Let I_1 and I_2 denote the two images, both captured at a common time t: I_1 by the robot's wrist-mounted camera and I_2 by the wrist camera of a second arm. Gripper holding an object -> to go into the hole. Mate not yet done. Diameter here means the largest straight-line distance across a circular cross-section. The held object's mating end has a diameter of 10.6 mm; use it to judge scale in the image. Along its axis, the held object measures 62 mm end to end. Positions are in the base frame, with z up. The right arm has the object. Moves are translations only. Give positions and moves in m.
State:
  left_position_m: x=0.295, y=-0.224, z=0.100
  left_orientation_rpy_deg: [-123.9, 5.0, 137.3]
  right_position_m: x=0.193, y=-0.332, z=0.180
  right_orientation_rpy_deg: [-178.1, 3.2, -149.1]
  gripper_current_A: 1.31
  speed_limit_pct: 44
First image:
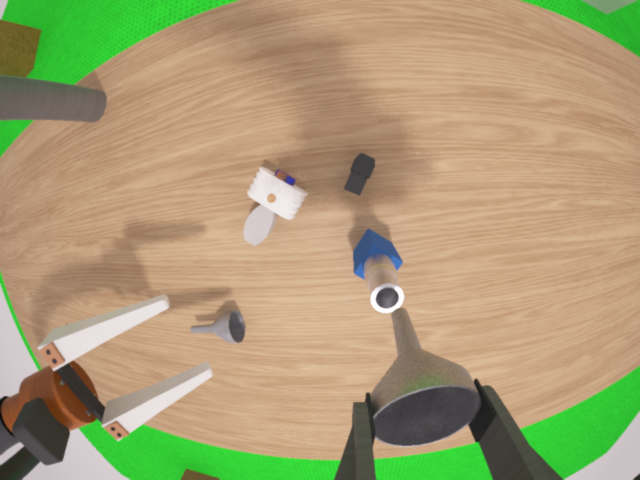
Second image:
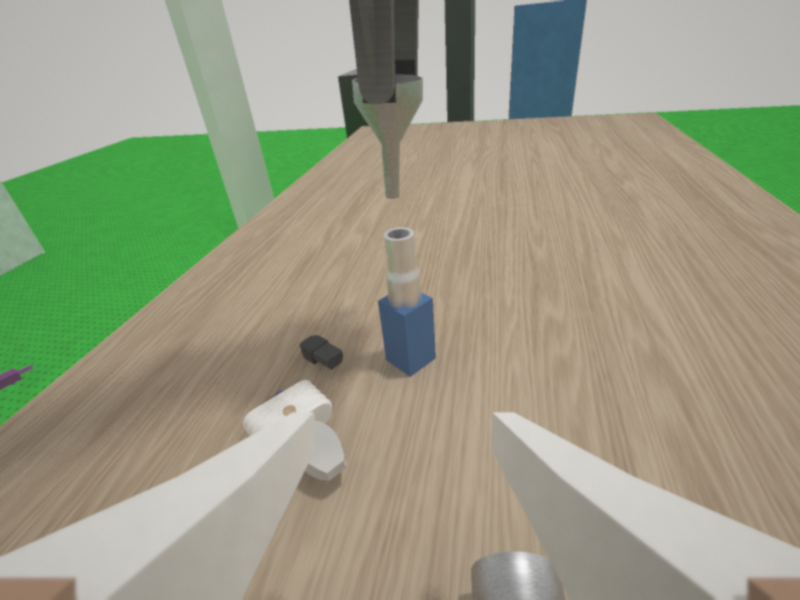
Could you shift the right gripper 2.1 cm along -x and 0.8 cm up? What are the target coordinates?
x=0.172, y=-0.332, z=0.188
